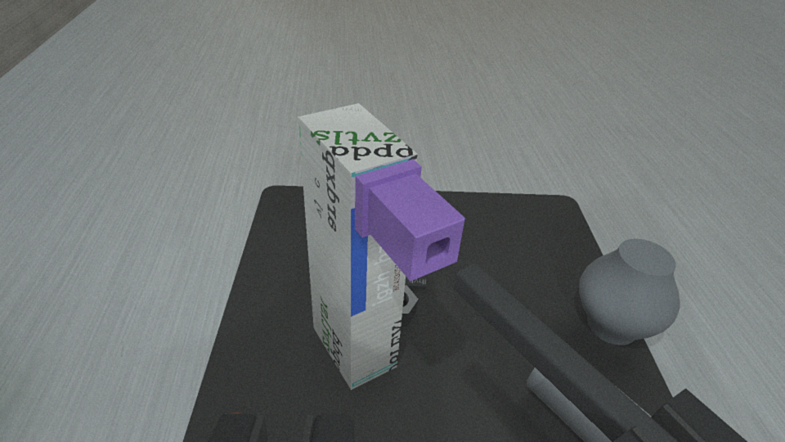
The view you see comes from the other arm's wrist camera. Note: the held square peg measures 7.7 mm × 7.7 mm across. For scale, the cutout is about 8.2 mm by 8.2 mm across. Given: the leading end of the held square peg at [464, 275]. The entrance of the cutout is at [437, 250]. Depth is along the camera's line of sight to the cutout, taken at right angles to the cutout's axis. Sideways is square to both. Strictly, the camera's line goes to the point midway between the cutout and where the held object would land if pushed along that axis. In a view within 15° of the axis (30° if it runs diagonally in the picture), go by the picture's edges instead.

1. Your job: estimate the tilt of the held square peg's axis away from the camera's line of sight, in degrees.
62°
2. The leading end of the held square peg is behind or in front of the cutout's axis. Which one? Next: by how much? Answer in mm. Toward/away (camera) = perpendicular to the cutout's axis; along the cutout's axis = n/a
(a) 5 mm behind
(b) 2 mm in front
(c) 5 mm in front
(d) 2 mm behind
a
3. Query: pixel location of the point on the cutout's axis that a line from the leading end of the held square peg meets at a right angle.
[457, 271]
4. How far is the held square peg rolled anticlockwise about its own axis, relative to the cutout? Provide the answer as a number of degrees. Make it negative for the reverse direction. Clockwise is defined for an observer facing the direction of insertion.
+1
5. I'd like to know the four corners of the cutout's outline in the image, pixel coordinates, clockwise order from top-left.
[427, 244], [451, 235], [447, 256], [425, 265]
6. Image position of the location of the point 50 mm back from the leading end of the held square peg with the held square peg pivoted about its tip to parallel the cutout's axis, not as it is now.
[603, 419]
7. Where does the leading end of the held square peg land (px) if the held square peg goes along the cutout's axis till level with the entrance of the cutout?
[445, 255]
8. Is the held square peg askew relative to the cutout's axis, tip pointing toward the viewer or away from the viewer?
toward
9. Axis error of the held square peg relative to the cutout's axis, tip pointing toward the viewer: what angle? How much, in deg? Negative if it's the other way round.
+2
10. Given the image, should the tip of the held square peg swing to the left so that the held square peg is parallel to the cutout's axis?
no
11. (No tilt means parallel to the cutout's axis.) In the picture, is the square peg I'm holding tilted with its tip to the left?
Yes
